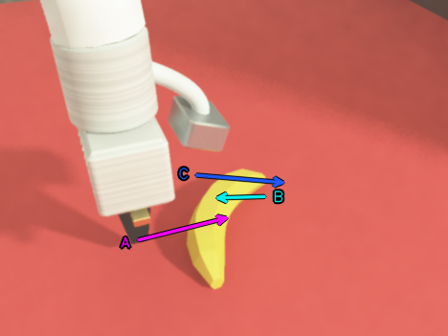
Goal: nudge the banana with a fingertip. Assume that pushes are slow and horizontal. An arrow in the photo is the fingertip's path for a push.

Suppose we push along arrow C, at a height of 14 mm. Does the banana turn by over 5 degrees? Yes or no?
Yes
